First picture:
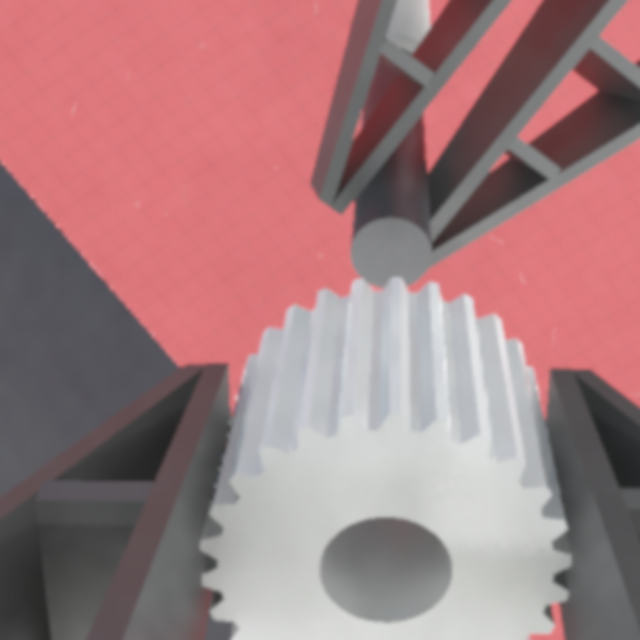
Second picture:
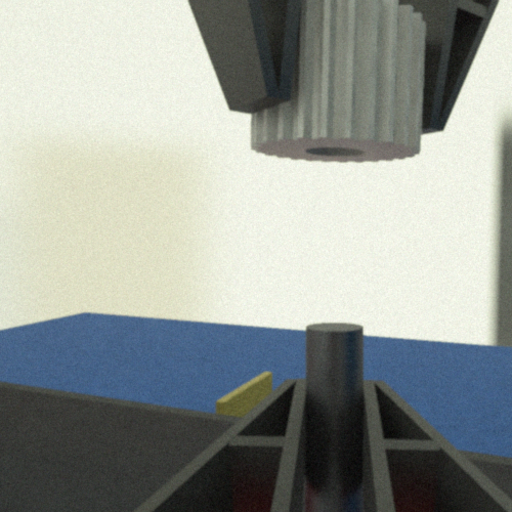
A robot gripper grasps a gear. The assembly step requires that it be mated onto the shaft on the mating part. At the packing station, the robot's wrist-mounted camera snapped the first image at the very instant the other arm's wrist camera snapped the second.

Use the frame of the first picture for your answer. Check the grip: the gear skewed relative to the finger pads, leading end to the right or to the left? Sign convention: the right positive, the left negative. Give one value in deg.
0.0

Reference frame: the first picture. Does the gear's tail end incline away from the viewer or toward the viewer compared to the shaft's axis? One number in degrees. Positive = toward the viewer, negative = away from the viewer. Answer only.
2.6

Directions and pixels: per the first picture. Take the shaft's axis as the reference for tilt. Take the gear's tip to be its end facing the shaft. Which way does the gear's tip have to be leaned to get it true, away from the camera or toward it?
Toward

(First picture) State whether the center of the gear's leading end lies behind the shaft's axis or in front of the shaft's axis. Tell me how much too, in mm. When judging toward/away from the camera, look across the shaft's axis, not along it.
0.0 mm
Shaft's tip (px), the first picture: [391, 254]
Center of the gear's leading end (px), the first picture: [388, 410]
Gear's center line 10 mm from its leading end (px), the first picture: [387, 492]
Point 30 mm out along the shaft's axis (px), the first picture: [388, 444]
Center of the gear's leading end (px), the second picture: [335, 152]
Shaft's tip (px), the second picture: [334, 326]
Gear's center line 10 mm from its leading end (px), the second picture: [337, 83]
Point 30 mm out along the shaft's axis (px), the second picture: [335, 123]
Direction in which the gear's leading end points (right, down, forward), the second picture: [-0.03, 1.00, 0.06]
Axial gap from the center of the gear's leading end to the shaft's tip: 25.8 mm
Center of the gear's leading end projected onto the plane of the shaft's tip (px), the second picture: [334, 326]
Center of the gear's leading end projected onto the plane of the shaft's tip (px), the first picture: [391, 254]

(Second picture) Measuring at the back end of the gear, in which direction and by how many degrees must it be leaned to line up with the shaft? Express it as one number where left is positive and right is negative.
+1.6°

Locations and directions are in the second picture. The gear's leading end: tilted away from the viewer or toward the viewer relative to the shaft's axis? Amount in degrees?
Away, 2.1°
